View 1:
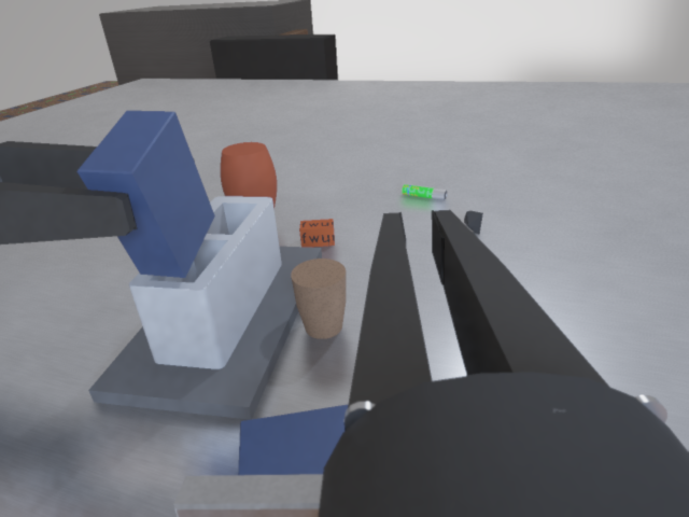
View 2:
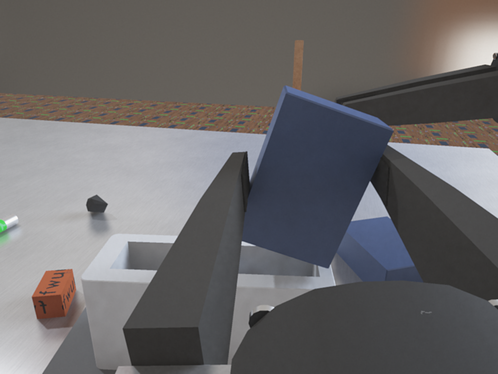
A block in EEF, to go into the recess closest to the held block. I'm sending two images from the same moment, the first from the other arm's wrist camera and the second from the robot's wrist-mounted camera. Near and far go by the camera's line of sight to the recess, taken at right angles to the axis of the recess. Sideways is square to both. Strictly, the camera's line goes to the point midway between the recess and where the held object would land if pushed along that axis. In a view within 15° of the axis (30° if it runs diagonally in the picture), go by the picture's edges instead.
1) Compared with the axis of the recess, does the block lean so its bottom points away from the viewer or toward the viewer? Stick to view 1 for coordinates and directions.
Away
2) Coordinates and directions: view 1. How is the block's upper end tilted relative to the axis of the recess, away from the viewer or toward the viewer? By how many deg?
Toward, 16°
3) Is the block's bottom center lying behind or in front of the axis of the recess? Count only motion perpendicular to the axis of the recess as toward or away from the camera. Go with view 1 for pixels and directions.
In front
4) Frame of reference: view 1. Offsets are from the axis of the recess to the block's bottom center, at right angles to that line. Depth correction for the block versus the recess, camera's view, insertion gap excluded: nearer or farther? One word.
farther
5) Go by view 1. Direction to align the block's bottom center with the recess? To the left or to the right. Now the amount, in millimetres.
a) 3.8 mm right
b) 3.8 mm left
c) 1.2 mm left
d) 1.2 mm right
a
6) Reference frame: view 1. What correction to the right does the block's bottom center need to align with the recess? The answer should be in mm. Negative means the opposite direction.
+3.8
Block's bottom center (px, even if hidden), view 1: (179, 244)
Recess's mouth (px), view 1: (190, 259)
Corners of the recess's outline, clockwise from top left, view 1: (188, 238), (228, 240), (193, 282), (148, 280)
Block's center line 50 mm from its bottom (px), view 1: (145, 172)
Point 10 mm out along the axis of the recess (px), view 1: (187, 243)
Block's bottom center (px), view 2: (280, 241)
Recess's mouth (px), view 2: (270, 259)
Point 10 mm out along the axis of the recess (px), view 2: (271, 242)
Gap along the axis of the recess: 11.9 mm
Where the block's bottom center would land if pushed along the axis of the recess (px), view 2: (279, 262)
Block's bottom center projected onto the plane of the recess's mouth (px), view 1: (184, 263)
